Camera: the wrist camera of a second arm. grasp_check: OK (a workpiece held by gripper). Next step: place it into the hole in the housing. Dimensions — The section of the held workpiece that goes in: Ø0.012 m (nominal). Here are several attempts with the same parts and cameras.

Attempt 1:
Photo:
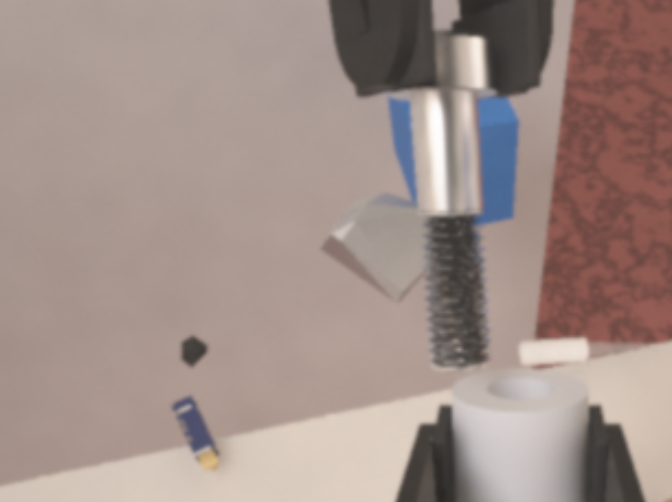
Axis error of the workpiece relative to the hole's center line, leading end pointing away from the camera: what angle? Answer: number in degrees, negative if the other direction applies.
-3
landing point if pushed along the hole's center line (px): [461, 390]

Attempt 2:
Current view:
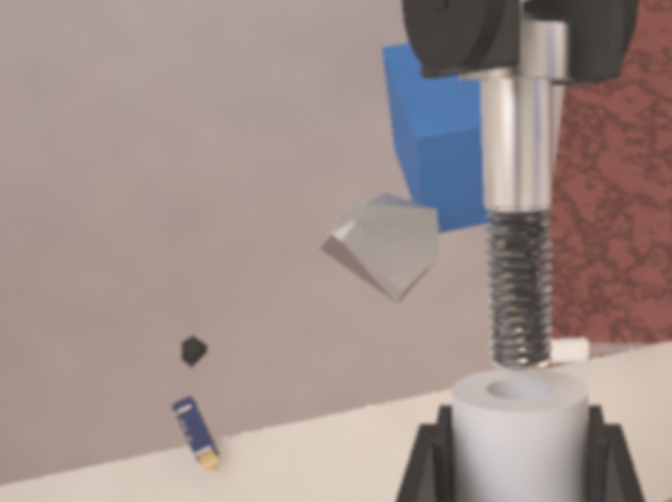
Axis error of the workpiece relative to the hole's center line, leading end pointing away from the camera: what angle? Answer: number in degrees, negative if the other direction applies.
2
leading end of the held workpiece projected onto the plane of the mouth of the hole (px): [520, 396]

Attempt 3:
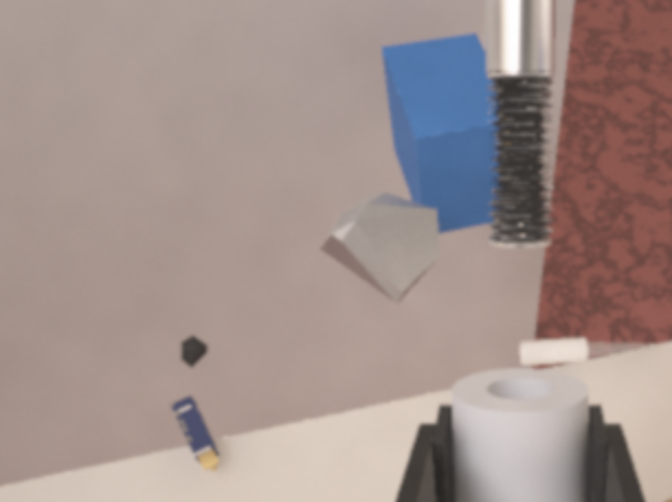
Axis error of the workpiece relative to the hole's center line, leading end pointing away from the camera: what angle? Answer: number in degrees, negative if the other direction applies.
0
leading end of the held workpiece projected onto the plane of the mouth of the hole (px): [520, 388]

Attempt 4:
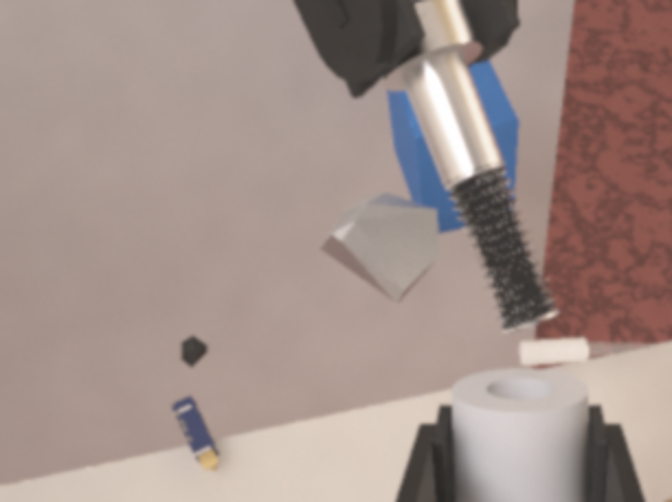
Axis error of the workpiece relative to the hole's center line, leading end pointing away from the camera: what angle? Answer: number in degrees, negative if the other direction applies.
-8
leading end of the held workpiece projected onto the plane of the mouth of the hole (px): [531, 391]

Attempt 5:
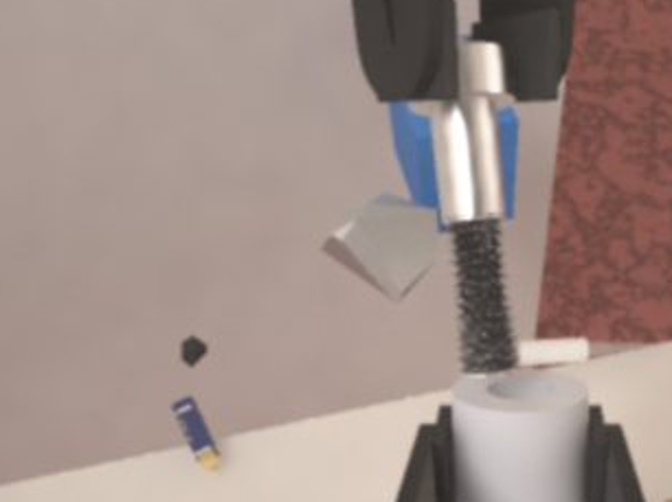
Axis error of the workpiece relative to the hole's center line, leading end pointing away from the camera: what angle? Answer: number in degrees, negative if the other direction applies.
-9
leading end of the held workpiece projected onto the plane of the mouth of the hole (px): [490, 395]

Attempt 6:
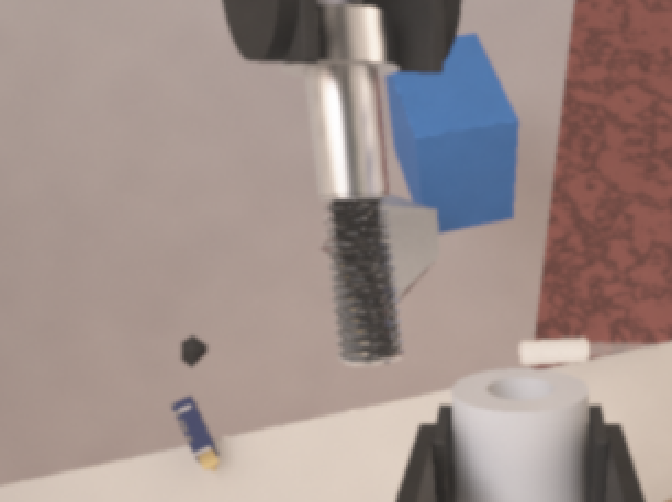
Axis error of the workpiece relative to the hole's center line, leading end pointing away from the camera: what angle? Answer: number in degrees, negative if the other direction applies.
-3
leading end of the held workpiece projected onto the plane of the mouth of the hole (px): [374, 403]

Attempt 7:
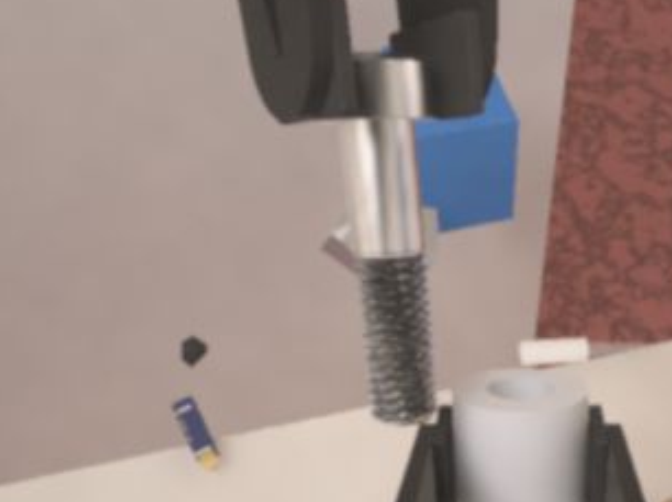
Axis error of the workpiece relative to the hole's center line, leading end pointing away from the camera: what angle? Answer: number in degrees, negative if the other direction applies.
-1
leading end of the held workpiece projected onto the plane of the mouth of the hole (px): [405, 417]

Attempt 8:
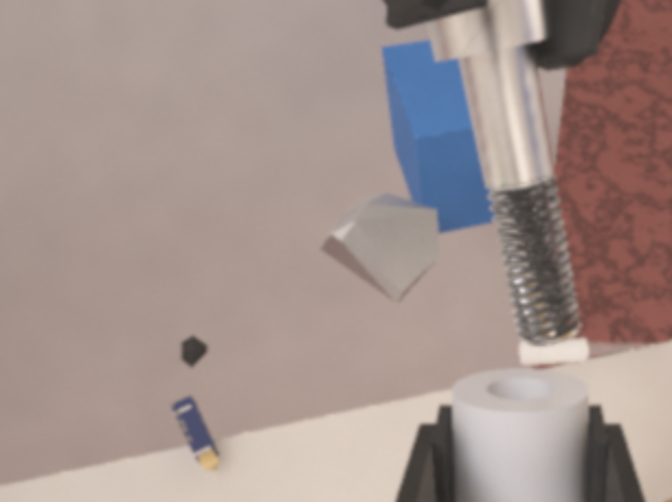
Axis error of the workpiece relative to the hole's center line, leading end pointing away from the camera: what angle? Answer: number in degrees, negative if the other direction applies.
10
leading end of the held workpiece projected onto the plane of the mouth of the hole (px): [548, 397]
